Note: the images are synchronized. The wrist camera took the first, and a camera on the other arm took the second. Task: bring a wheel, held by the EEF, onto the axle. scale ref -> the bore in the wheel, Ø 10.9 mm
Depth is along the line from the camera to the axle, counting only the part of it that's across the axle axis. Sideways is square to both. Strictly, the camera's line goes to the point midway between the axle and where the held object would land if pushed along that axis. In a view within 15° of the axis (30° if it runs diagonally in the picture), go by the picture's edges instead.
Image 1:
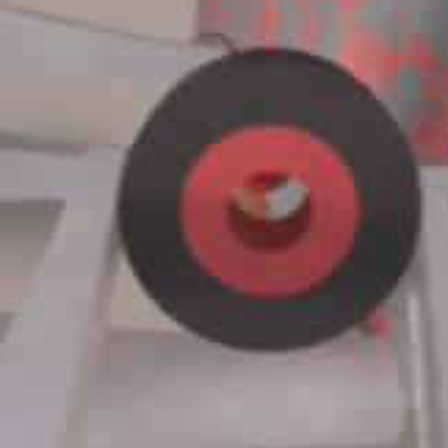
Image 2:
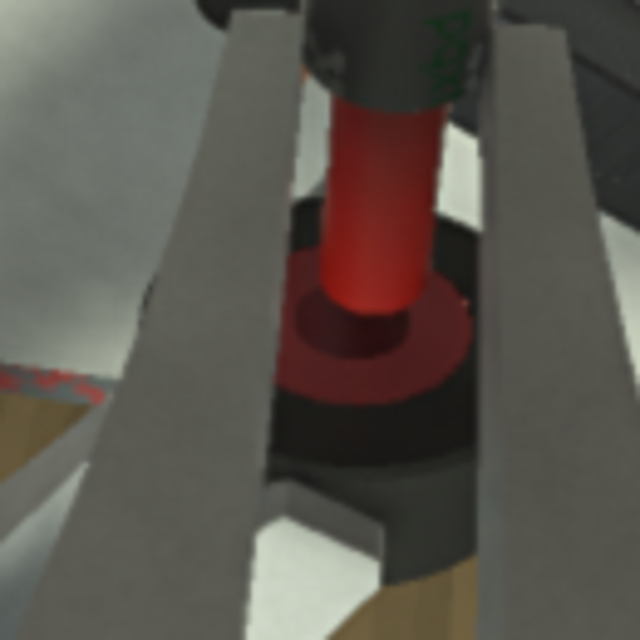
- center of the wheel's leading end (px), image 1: [269, 182]
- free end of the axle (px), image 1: [267, 164]
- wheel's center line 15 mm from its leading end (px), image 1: [269, 211]
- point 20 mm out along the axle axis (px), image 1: [287, 201]
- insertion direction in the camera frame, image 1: [-0.01, -0.08, 1.00]
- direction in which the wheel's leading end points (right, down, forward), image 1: [0.11, -0.07, 0.99]
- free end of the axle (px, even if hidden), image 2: [372, 286]
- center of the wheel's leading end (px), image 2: [352, 319]
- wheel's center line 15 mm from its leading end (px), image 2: [341, 431]
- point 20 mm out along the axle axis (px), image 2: [358, 419]
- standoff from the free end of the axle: 5 mm
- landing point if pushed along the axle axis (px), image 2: [355, 286]
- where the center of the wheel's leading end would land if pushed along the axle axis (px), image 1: [264, 174]

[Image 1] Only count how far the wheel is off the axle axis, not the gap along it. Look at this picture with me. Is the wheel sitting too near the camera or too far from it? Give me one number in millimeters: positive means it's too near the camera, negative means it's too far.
-1 mm

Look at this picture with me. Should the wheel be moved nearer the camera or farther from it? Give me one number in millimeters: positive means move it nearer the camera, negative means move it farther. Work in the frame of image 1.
+1 mm

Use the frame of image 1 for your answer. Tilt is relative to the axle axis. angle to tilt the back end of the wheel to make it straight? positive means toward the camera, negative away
-4°

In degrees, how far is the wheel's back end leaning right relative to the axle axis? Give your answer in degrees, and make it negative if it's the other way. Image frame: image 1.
-6

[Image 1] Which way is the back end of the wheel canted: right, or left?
It's canted left.

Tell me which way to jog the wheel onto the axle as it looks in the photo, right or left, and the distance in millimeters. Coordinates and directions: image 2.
Right, 2 millimeters

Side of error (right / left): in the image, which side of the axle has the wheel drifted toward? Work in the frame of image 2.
Left
